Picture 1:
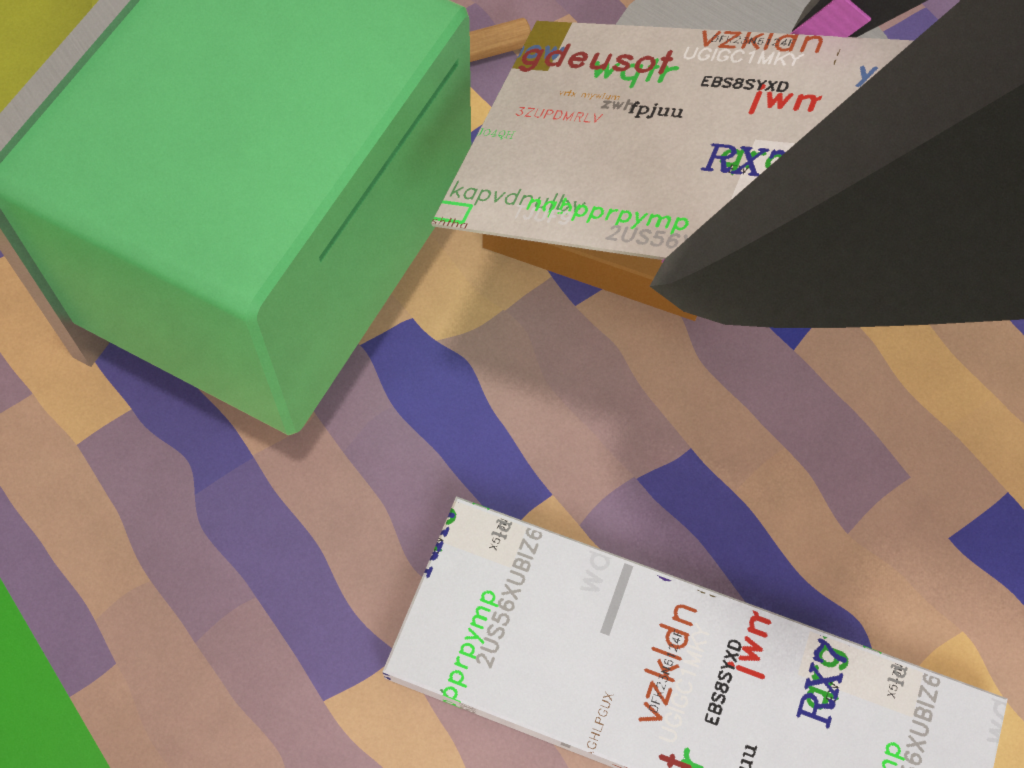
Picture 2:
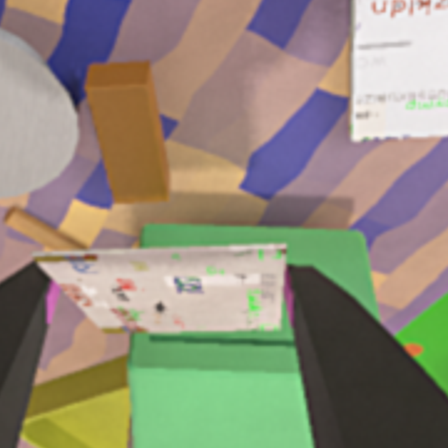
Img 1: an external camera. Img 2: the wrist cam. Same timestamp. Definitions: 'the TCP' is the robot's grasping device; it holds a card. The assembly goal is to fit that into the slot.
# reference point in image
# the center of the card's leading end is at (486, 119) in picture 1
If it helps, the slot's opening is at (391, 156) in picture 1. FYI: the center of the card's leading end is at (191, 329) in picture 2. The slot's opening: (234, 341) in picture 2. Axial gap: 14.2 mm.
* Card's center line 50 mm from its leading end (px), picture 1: (719, 141)
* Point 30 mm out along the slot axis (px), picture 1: (522, 217)
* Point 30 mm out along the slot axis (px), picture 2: (239, 286)
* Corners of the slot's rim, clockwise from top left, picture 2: (149, 334), (319, 341), (320, 347), (148, 341)
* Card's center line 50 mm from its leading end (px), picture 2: (174, 290)
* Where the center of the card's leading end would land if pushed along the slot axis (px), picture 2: (190, 354)
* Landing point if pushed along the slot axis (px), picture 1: (424, 91)
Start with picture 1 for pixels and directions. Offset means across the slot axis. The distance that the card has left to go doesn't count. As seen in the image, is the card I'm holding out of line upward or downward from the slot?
upward
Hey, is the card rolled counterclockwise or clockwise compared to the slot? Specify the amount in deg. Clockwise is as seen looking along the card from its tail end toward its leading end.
Counterclockwise, 1°
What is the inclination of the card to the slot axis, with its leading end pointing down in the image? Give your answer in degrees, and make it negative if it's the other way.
15
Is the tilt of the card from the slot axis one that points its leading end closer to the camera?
No
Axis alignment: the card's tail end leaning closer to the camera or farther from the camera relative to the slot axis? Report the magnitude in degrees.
Closer, 16°
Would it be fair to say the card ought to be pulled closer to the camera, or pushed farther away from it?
pulled
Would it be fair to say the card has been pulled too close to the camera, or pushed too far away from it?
pushed
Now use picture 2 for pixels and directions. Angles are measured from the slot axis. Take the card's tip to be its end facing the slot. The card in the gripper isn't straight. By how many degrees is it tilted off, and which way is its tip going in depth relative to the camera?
22°, tip away from the camera
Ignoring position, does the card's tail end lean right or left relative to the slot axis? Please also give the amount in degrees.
Left, 4°
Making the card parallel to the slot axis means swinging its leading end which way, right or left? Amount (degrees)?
Left, 4°
